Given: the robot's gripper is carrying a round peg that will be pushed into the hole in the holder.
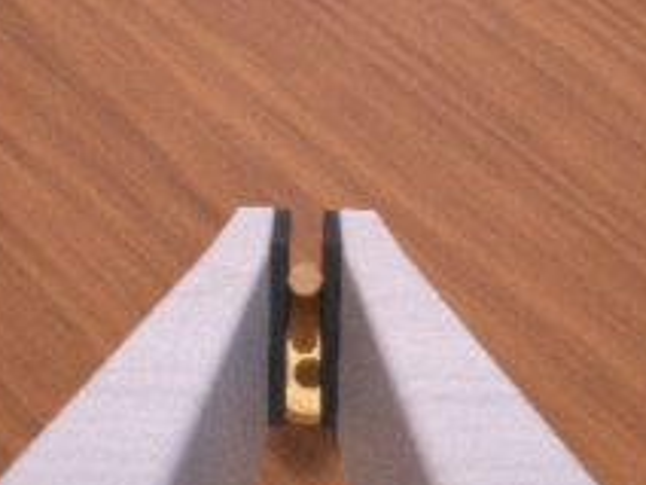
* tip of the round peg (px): (304, 341)
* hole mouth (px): (309, 373)
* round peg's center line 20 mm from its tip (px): (304, 309)
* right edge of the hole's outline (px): (325, 373)
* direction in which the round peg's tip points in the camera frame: [0.00, 0.40, 0.92]
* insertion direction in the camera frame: [0.00, 0.40, 0.92]
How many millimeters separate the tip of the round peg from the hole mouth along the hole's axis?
Can't tell exactly when looking along the axis: probably 10 to 29 mm. A side view would settle it.
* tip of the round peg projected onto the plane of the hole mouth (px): (303, 372)
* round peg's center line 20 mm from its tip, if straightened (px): (305, 309)
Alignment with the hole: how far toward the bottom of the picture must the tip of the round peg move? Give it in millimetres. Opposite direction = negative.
0.2
